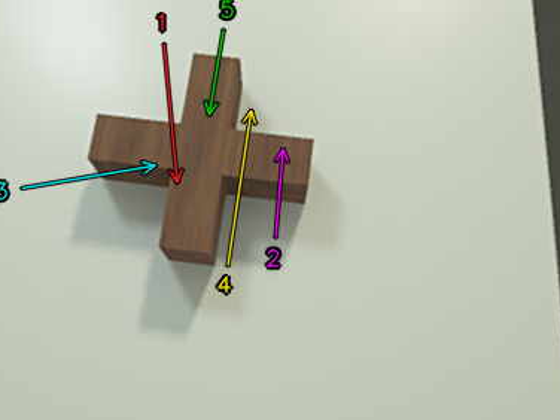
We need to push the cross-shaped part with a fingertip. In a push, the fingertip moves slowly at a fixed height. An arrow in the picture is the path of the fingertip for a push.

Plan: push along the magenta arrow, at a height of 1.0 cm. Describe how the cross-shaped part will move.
It slides, and turns counterclockwise by about 30° (seen from above).
